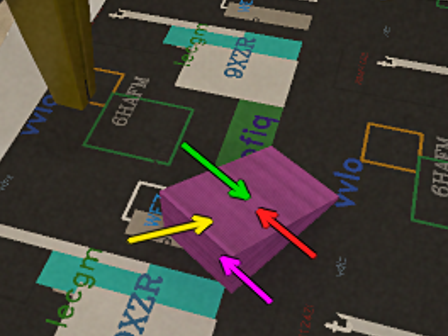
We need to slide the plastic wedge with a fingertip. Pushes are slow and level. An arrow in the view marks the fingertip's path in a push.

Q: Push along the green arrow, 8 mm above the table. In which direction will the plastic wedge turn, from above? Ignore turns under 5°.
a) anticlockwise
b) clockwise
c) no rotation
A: b

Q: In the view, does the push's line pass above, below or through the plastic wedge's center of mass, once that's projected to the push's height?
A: Above it

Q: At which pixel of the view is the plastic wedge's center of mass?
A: (237, 214)

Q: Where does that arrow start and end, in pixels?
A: From (184, 145) to (246, 196)
